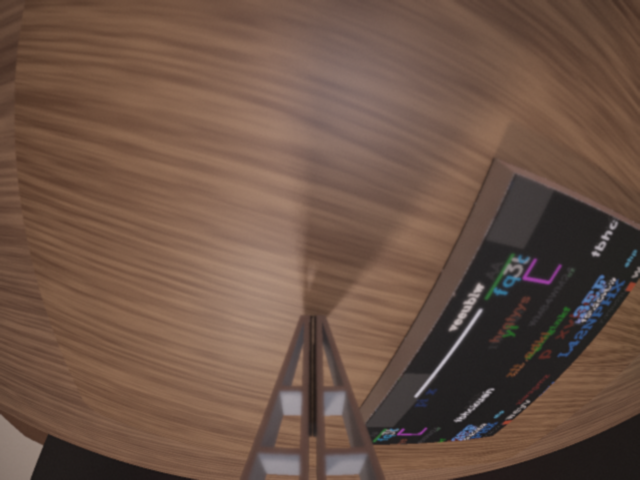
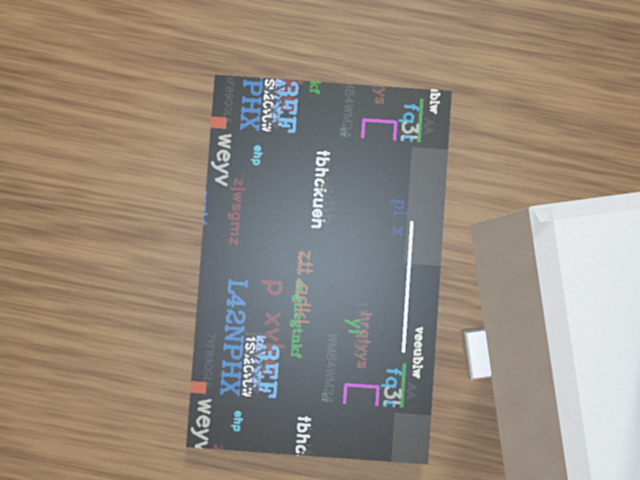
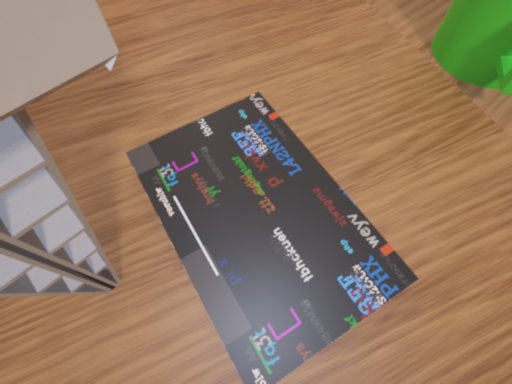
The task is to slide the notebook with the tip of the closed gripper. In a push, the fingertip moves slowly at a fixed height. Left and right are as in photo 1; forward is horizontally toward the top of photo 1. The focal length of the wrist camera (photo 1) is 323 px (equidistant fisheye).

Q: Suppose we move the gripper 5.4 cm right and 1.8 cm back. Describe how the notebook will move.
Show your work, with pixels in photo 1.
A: The push goes from (313, 324) to (454, 349).
In photo 1, it goes mostly right.
The center of mass is at (501, 357). Projected to the push's height, it's at (500, 353).
The push's line passes through the center of mass.
Pushing right, through the center of mass, slides it with almost no turn.
Answer: It slides along with almost no turn.

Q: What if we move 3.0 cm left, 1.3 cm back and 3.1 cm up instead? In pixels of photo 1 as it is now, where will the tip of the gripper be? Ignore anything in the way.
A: (214, 425)

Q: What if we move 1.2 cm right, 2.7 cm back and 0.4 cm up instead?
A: (346, 379)
